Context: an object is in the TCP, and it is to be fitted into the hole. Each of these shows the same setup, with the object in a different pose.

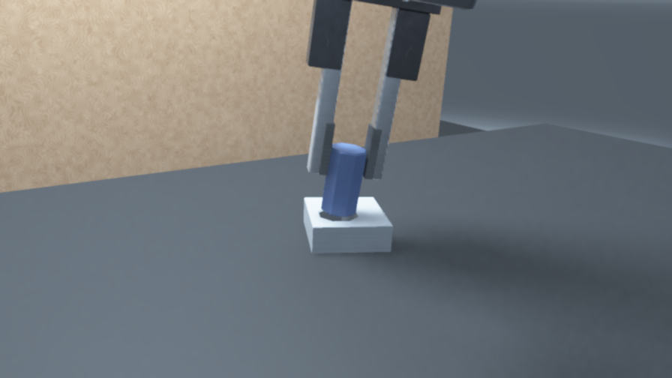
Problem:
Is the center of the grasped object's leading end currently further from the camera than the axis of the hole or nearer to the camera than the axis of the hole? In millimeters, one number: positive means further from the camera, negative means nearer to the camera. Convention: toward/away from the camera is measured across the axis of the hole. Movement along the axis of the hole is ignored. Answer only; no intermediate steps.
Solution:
0.0

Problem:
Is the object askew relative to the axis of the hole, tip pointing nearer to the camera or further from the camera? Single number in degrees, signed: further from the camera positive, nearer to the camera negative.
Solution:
2

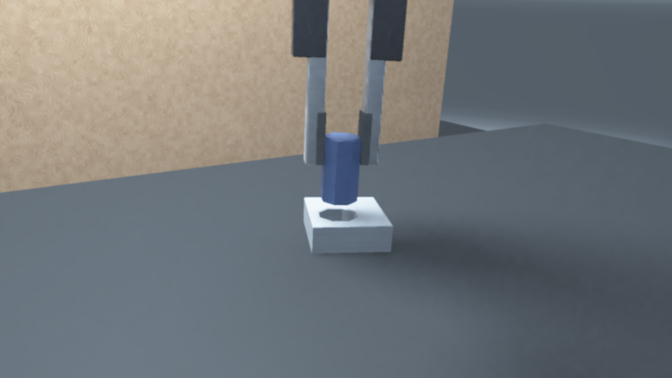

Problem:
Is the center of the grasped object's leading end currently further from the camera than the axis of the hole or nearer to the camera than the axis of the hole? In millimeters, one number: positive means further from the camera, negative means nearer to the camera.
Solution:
0.0

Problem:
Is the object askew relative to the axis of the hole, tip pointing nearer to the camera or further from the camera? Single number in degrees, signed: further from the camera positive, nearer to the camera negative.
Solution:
0

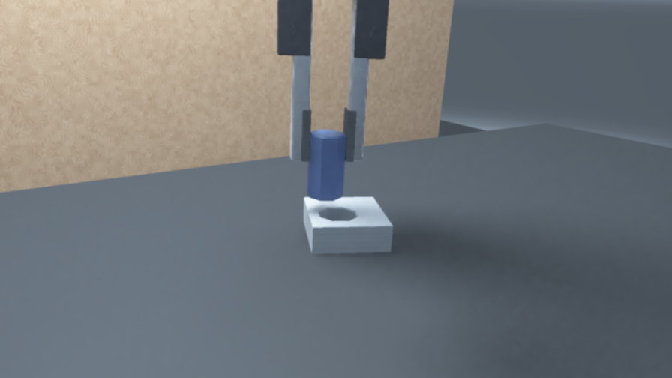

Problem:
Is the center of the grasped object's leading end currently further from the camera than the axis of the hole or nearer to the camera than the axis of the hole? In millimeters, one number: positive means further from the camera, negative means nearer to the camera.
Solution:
7.9

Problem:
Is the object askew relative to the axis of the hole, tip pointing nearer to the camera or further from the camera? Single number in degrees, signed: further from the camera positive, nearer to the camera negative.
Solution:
0
